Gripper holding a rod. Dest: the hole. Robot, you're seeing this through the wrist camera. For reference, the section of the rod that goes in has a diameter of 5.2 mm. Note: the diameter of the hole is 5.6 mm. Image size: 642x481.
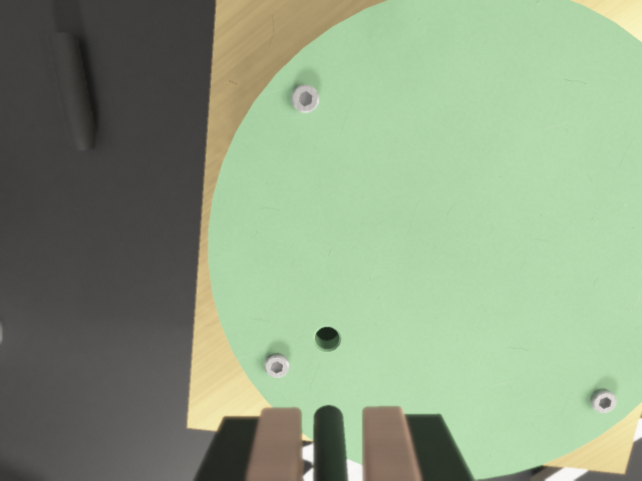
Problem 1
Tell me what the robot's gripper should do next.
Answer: It's lined up and straight, so guide it straight in.
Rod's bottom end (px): [328, 418]
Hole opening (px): [327, 338]
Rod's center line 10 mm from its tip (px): [329, 453]
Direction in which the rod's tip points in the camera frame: [-0.01, -0.23, 0.97]
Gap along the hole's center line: 33.9 mm
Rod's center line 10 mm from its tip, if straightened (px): [328, 453]
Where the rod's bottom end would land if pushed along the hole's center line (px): [327, 338]
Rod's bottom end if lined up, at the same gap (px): [328, 418]
